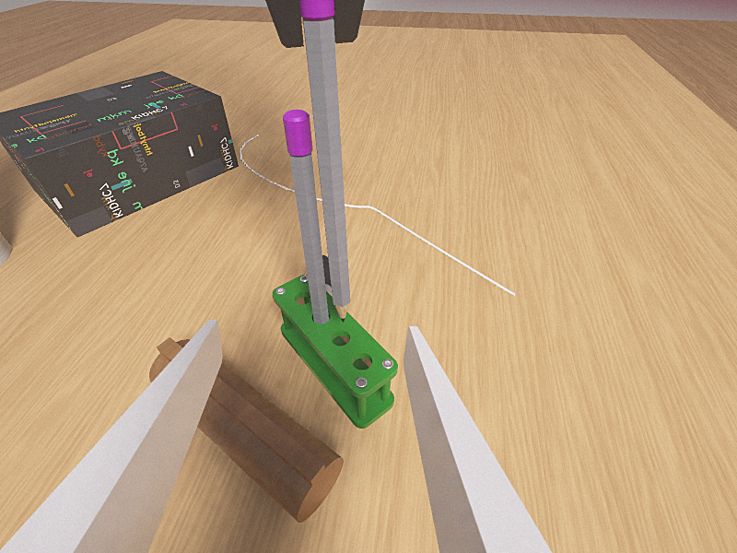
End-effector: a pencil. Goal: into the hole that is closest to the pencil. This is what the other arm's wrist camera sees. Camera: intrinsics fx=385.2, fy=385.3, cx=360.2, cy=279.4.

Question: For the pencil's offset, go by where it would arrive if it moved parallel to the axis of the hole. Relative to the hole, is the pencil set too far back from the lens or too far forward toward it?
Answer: Too far back from the lens, 1.7 mm.
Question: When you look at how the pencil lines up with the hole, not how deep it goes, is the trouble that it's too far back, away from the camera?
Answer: Yes
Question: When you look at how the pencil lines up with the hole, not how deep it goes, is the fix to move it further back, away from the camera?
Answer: No
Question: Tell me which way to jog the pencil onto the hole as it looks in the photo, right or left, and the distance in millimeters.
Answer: Left, 2.0 millimeters
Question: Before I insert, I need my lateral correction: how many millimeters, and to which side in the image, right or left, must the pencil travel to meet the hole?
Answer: 2.0 mm, left
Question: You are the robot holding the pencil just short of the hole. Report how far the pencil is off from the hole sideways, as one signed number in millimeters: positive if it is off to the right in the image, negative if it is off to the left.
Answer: +2.0 mm
